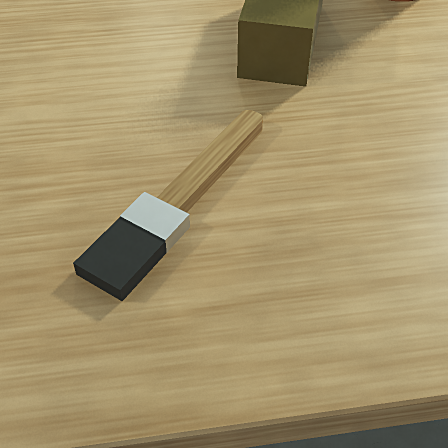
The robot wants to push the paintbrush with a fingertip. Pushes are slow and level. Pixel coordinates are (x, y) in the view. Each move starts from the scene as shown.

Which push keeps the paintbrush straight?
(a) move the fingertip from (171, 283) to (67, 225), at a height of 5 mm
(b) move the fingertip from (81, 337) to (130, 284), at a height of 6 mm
(b)

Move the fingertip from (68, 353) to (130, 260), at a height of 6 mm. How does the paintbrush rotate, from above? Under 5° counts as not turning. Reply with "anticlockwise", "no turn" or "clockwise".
no turn

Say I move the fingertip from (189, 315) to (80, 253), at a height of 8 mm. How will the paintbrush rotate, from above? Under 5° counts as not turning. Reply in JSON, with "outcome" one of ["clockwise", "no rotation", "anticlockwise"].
{"outcome": "clockwise"}

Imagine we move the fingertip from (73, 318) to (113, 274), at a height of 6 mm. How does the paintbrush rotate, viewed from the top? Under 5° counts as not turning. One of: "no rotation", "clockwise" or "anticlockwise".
no rotation

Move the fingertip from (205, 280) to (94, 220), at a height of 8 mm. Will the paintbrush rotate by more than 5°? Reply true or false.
true

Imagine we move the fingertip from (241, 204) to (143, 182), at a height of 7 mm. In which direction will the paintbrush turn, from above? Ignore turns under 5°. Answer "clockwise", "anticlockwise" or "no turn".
anticlockwise

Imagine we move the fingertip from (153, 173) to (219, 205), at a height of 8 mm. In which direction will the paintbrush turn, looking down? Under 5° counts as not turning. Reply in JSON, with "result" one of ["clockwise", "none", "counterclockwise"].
{"result": "clockwise"}

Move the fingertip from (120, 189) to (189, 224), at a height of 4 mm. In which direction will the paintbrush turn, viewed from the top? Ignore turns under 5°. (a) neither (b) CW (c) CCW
c

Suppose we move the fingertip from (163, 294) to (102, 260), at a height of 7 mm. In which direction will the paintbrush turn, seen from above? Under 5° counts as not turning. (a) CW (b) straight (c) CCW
a

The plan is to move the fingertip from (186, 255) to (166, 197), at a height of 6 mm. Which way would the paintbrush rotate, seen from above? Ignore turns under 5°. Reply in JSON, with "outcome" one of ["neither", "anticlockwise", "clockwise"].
{"outcome": "clockwise"}
